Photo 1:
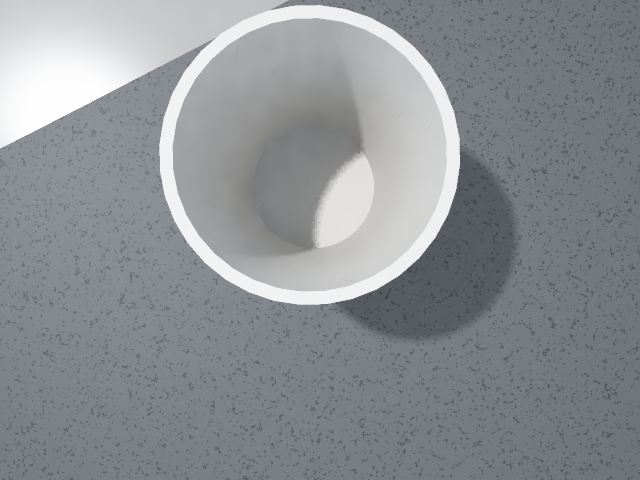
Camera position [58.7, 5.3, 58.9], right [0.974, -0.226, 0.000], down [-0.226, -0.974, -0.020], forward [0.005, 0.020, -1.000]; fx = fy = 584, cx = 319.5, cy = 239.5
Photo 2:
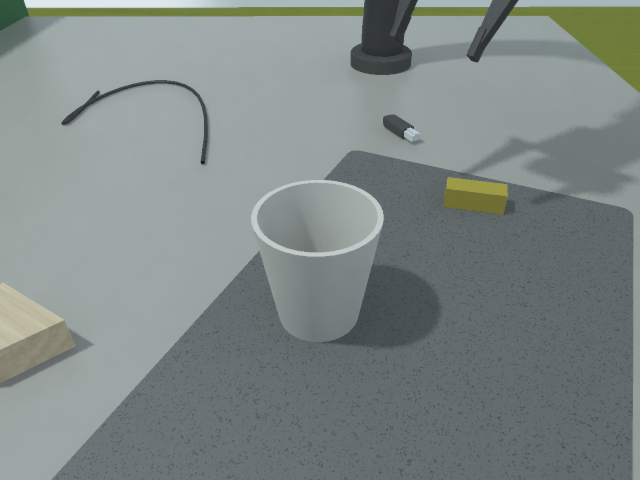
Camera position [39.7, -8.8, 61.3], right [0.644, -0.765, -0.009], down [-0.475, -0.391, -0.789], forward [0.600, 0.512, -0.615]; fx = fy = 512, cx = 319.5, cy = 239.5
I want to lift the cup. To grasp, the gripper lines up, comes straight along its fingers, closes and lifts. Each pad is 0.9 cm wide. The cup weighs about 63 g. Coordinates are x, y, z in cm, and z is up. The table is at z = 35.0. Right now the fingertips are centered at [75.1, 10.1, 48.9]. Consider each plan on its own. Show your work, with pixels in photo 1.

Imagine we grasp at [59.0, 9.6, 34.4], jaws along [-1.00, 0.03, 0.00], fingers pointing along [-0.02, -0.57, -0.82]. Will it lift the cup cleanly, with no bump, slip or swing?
Open fingertips: [229, 165] and [375, 136]
Their height above the table: -0.6 cm
Way in: a finger hits the table at [384, 106].
Answer: No.

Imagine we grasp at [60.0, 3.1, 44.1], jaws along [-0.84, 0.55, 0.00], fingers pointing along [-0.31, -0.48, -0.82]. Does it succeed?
Open fingertips: [270, 282] and [503, 367]
Their height above the table: 9.1 cm
Way in: clear.
Between the pads: nothing. They close 0.5 cm short of it.
Answer: No
